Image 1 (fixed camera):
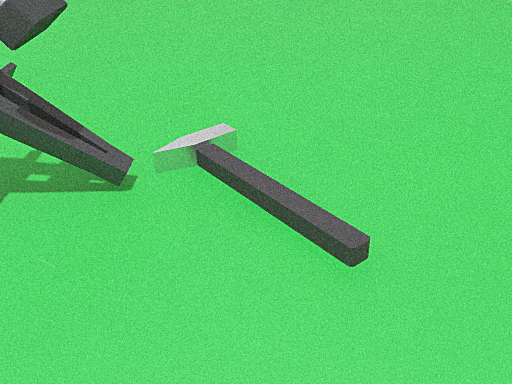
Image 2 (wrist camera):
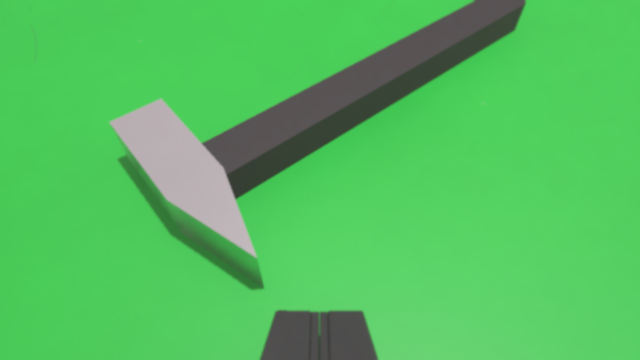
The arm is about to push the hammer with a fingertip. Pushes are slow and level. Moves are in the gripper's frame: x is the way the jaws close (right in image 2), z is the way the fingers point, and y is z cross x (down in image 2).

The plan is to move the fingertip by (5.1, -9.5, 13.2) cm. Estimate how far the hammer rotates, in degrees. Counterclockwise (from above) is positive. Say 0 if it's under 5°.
16

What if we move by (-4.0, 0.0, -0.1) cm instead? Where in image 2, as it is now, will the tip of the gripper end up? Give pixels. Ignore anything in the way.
(173, 339)

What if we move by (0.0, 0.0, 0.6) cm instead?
(319, 323)

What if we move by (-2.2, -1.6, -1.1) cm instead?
(226, 305)

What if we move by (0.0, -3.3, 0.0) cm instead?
(319, 225)
